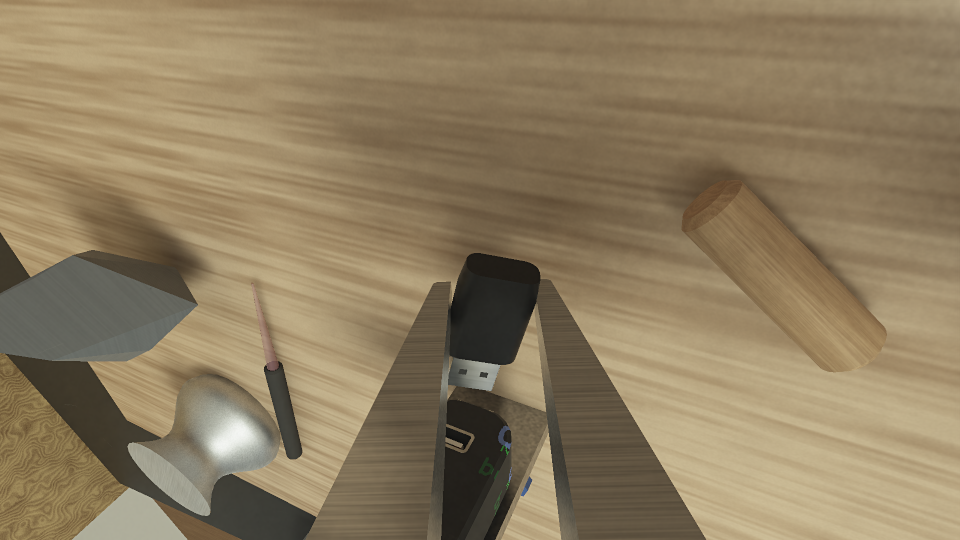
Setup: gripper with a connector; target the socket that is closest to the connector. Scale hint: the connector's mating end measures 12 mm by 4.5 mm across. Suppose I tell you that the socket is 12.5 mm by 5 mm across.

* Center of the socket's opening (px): (448, 435)
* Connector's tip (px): (468, 381)
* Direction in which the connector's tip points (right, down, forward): [-0.22, 0.79, 0.58]
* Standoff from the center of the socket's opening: 22.8 mm
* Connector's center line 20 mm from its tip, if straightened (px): (465, 322)
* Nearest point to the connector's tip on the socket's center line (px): (442, 380)
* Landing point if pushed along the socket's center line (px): (472, 437)
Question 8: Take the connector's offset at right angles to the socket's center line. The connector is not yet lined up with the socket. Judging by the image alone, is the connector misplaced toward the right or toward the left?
Toward the right
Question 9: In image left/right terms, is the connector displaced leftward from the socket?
No
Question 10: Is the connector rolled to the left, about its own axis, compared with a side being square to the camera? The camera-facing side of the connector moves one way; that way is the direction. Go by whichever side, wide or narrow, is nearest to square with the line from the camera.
No
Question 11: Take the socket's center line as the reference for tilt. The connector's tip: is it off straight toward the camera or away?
Away, by 2°.
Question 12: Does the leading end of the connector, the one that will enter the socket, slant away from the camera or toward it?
away
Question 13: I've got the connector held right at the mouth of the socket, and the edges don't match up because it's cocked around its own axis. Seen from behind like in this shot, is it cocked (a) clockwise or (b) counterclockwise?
b
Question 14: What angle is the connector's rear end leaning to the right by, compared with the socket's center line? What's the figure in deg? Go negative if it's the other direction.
14
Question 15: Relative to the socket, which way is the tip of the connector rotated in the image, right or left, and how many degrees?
Left, 14 degrees
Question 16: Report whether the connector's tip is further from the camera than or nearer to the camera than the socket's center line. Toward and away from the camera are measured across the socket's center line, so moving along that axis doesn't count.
Nearer
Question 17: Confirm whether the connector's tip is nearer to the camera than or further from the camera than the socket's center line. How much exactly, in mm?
1.2 mm nearer
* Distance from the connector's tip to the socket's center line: 6.8 mm
